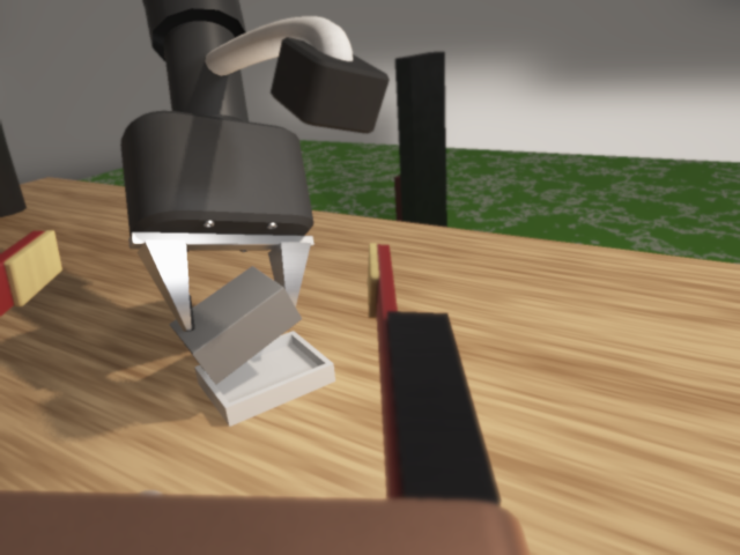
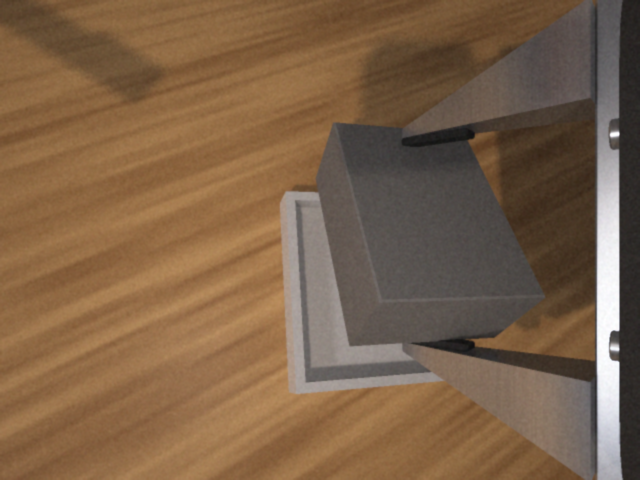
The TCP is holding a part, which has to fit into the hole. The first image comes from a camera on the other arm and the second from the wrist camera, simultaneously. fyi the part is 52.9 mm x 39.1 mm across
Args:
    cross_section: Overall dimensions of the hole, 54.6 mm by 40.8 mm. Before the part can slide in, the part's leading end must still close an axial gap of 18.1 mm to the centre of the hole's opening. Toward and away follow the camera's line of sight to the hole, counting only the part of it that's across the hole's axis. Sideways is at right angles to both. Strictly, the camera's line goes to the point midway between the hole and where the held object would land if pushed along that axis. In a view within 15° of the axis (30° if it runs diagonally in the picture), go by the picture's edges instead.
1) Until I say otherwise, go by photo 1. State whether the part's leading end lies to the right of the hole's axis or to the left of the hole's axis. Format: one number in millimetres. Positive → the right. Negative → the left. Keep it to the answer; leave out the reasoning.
-6.5
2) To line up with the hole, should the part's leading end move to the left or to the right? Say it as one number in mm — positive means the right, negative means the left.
6.5
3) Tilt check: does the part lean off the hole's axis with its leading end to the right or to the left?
Right
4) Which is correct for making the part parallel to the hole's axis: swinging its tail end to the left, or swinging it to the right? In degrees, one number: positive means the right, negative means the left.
19
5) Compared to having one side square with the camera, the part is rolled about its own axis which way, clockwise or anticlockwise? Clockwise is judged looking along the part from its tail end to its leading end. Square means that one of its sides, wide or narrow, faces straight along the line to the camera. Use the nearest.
Anticlockwise
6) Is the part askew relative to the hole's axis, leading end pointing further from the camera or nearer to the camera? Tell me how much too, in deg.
Further, 6 degrees
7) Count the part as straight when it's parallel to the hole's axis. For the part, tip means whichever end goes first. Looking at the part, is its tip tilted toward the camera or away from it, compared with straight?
away
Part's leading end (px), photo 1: (245, 336)
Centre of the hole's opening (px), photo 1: (263, 365)
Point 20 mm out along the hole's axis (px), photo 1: (257, 332)
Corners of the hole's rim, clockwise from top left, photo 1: (201, 367), (291, 334), (326, 363), (229, 403)
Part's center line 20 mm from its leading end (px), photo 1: (226, 308)
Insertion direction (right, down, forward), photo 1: [0.07, 0.91, 0.41]
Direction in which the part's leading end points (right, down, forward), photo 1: [0.36, 0.76, 0.54]
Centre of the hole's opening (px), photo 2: (364, 284)
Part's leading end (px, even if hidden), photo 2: (397, 252)
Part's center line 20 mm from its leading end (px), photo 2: (427, 206)
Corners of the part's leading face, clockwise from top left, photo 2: (316, 180), (431, 185), (491, 337), (350, 345)
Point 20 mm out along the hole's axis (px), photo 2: (390, 271)
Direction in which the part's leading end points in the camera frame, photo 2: [-0.23, 0.59, 0.78]
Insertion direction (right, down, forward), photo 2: [-0.25, 0.27, 0.93]
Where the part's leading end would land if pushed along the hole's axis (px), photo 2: (373, 266)
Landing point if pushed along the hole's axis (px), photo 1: (250, 366)
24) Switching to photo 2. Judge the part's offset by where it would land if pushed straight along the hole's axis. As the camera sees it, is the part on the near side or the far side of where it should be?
the far side
